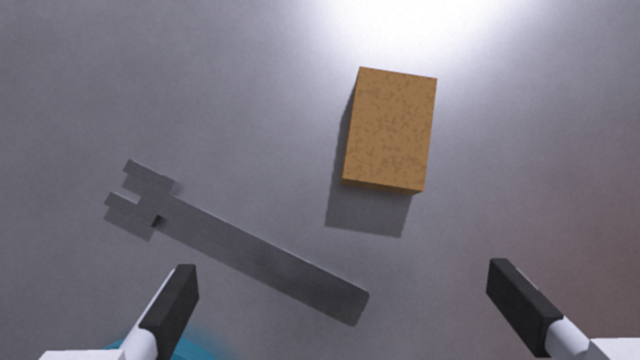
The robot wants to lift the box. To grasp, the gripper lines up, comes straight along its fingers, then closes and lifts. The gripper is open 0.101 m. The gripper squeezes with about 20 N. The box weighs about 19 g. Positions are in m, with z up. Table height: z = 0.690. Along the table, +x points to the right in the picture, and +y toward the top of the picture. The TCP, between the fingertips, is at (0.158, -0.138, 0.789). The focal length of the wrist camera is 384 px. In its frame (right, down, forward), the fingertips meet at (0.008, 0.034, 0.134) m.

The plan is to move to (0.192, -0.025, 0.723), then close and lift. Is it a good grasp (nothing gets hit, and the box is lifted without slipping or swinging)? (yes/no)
no

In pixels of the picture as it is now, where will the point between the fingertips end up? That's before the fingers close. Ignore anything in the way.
(393, 58)

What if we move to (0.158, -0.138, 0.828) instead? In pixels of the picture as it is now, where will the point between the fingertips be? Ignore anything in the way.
(355, 296)
